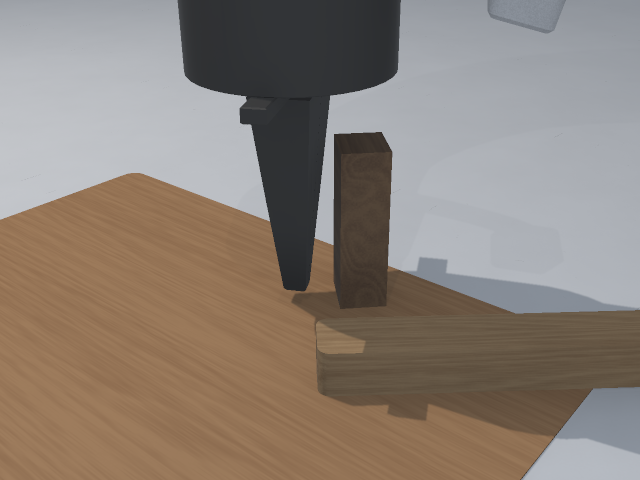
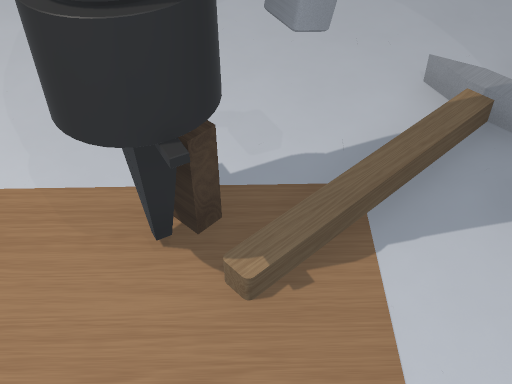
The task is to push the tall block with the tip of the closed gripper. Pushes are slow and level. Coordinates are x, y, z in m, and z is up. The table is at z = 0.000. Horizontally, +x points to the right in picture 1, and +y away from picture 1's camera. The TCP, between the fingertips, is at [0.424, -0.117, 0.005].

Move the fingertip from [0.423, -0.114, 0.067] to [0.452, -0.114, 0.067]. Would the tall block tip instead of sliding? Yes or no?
Yes
